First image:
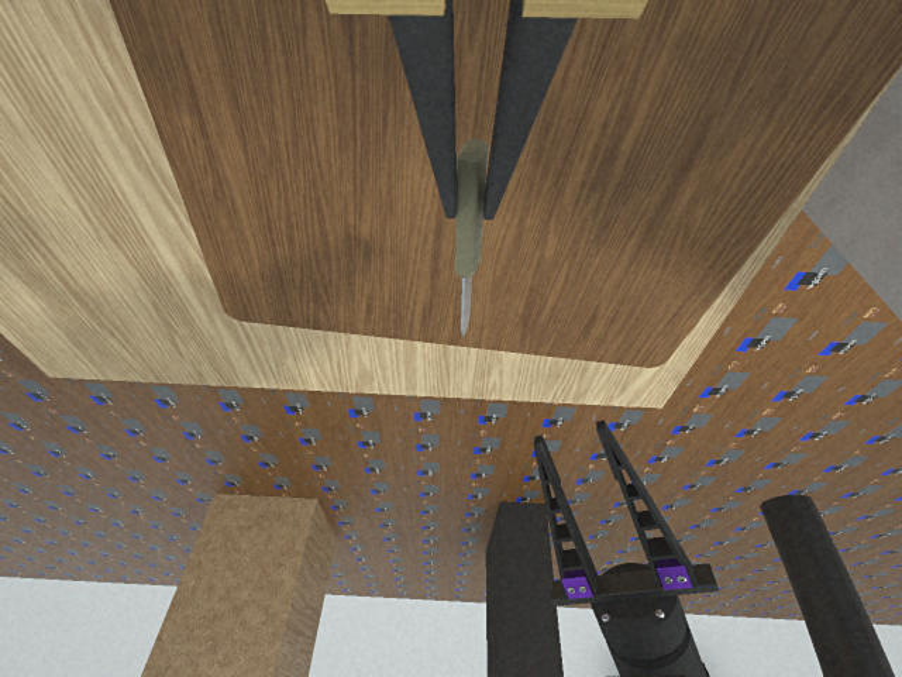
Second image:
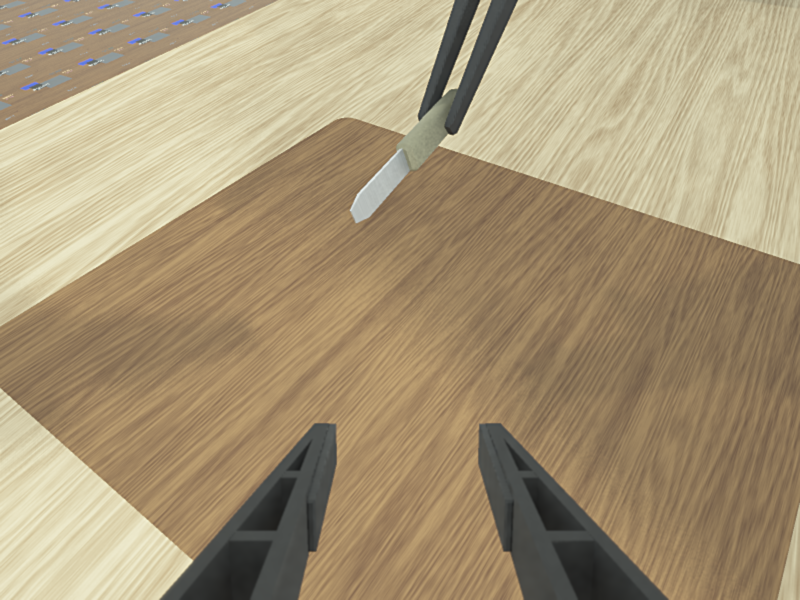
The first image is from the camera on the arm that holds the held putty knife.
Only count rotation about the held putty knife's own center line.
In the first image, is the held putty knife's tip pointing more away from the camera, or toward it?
away

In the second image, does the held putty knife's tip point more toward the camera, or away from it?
toward

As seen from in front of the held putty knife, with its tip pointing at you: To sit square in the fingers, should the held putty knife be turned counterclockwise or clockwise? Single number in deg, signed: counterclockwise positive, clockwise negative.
-17
